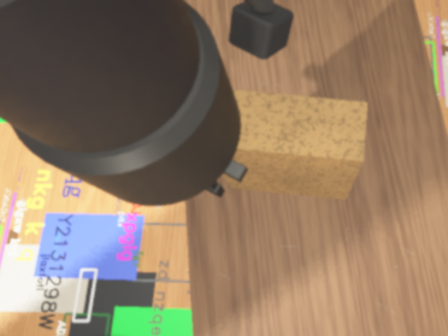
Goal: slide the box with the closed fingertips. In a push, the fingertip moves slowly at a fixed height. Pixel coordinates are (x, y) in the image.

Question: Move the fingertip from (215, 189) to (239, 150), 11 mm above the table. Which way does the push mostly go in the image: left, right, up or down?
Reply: up

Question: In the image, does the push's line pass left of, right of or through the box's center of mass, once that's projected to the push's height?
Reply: Left of it

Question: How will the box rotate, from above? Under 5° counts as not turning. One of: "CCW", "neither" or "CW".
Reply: CW
